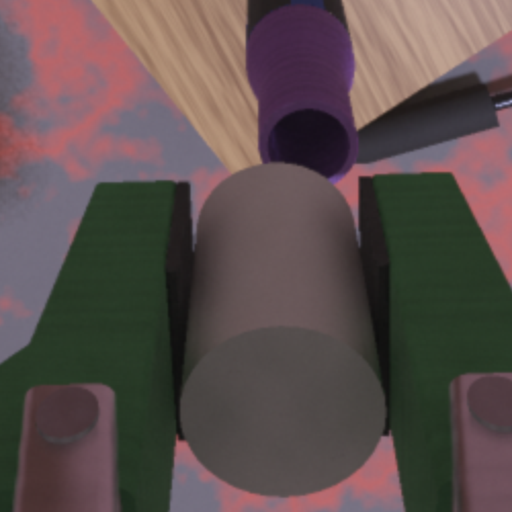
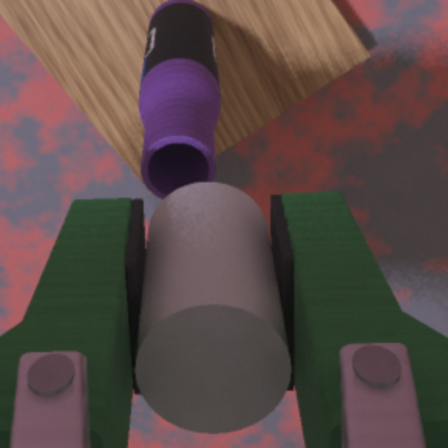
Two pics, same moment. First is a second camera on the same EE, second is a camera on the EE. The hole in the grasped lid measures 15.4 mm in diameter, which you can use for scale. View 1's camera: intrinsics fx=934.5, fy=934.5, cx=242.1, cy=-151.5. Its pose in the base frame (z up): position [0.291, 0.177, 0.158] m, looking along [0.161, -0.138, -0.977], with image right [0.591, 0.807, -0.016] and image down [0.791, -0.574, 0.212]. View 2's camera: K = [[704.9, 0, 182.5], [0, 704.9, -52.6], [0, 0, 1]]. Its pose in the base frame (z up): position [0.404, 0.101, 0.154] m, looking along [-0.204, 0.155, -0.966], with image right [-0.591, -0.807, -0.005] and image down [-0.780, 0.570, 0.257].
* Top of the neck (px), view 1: (308, 146)
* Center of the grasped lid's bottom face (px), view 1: (275, 232)
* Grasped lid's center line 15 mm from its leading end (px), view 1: (279, 327)
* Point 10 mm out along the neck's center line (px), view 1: (312, 188)
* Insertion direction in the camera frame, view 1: [0.02, -0.21, 0.98]
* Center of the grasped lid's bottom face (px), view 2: (207, 234)
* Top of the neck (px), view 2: (178, 170)
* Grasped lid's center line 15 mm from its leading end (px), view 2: (210, 305)
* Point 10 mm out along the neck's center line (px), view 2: (177, 204)
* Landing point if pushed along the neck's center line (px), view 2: (204, 168)
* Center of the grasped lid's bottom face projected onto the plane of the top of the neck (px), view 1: (273, 149)
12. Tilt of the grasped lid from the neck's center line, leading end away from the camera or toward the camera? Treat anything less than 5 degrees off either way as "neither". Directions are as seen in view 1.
neither
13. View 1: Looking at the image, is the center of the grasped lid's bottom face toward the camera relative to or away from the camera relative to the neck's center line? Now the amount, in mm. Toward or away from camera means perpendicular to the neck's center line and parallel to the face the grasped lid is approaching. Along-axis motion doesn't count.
0.1 mm away
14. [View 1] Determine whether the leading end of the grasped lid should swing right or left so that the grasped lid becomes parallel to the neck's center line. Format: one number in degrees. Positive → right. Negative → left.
0.2
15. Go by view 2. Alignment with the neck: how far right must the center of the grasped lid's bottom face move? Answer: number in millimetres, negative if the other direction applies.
-4.7
